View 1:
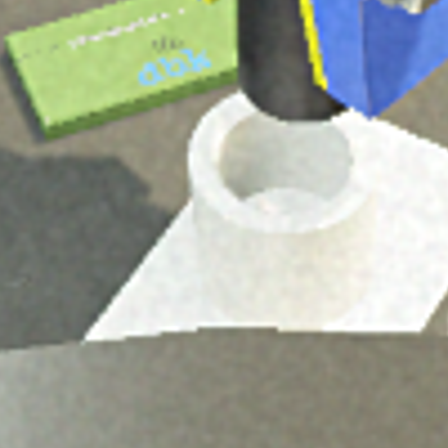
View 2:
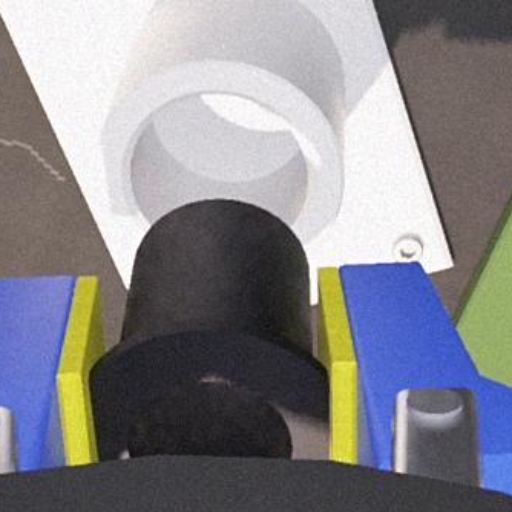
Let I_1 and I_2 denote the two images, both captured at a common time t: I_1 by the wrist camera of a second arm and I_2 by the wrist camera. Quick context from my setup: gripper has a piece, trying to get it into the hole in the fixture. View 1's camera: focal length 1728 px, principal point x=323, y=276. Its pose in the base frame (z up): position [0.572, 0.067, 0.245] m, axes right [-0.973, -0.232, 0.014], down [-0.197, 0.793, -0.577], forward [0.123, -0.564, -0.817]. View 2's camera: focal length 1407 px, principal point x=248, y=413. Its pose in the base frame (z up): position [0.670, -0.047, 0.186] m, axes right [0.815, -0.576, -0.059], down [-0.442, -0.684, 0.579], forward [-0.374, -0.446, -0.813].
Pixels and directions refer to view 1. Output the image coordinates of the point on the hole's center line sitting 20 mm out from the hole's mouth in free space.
x=284, y=70
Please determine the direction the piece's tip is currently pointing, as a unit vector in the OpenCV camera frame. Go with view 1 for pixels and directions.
[-0.02, 0.62, 0.78]
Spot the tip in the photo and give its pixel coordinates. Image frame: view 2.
x=221, y=277
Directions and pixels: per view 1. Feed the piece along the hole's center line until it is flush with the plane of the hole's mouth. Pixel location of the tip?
x=303, y=133
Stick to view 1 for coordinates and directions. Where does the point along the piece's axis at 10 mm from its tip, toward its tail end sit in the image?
x=304, y=27
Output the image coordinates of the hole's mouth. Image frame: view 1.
x=284, y=154
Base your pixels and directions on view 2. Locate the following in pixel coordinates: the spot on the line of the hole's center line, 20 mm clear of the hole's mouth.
x=204, y=263
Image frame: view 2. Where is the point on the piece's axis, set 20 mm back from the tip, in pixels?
x=214, y=380
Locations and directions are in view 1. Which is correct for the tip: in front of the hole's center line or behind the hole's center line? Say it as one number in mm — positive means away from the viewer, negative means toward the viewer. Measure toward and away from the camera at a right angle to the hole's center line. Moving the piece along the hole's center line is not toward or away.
+4
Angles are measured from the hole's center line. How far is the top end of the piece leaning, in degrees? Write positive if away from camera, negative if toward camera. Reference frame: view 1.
+3°
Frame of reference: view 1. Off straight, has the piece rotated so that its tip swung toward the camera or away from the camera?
Toward the camera
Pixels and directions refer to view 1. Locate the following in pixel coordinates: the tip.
x=304, y=75
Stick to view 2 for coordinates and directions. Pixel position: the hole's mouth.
x=218, y=182
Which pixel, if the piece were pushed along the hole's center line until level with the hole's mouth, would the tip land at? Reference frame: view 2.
x=229, y=220
